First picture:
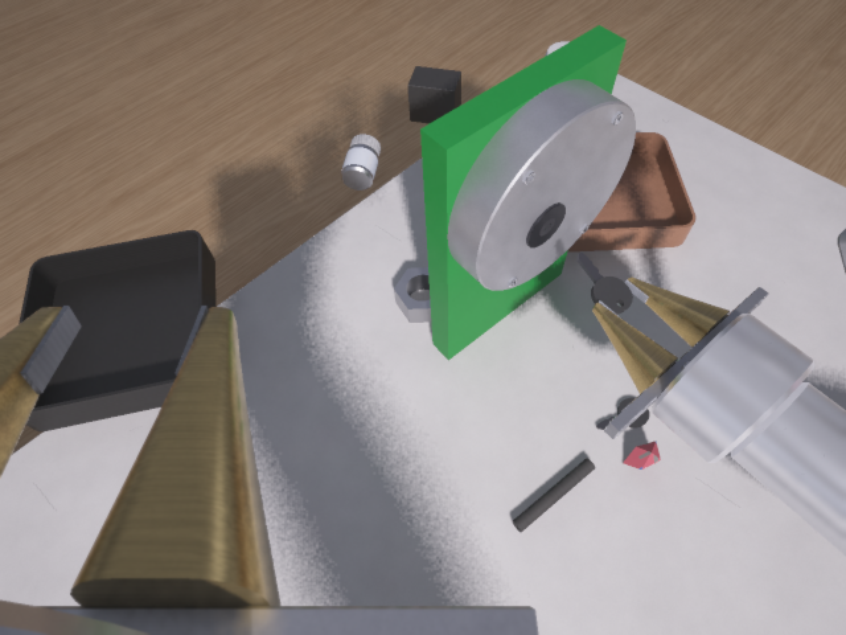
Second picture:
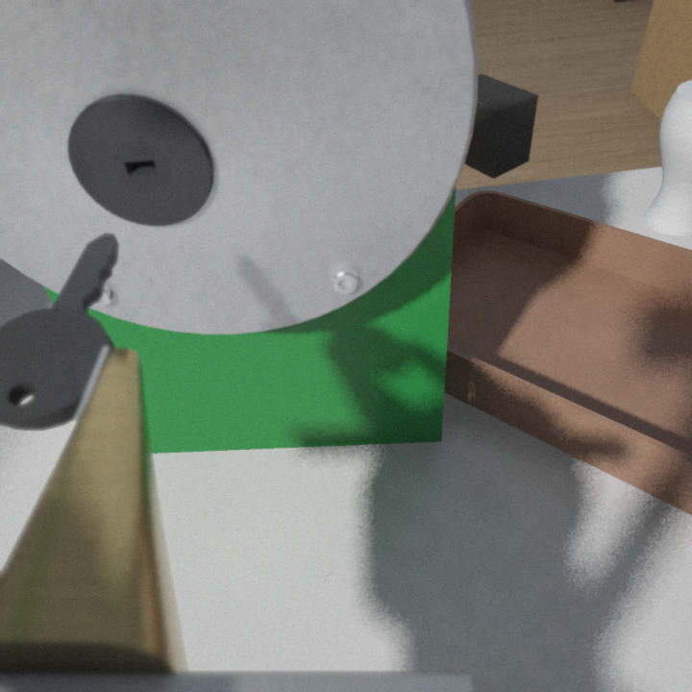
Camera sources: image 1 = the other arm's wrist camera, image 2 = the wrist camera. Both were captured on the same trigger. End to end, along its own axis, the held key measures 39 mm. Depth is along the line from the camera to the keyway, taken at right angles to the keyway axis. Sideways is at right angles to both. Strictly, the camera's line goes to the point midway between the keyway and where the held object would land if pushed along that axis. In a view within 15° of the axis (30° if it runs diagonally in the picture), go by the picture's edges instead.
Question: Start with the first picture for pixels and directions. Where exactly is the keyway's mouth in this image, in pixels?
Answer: (547, 227)
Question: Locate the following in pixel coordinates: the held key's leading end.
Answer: (579, 253)
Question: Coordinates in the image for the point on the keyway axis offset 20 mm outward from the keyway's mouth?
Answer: (574, 248)
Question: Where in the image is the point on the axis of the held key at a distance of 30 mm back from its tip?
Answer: (613, 297)
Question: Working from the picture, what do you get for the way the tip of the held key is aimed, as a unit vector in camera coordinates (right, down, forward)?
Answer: [-0.50, -0.79, 0.35]
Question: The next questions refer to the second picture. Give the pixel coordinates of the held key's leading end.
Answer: (112, 238)
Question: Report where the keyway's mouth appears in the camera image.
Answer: (141, 167)
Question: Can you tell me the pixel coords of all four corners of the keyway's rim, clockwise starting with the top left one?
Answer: (123, 162), (154, 160), (158, 173), (128, 175)
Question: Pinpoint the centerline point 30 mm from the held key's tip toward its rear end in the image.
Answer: (40, 373)
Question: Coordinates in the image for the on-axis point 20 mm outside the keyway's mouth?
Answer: (115, 221)
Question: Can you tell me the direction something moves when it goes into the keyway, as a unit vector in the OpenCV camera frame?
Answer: [0.00, -0.70, 0.71]
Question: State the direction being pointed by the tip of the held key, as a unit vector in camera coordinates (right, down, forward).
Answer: [0.15, -0.80, 0.58]
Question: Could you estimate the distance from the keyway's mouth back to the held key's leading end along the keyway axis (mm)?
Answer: 23.9 mm
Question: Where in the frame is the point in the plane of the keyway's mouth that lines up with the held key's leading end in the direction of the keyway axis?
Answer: (143, 173)
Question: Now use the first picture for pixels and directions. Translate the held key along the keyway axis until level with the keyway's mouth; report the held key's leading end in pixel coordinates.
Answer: (547, 228)
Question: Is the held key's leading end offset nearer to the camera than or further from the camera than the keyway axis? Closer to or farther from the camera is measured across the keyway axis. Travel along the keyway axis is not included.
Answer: further
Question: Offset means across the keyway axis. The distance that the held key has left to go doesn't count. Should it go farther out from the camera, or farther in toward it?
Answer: Farther in toward the camera, 1.1 mm.
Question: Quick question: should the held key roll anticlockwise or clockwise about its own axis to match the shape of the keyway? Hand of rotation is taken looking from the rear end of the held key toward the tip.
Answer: anticlockwise
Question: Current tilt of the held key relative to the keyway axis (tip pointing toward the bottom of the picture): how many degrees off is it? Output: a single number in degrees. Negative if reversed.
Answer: -13
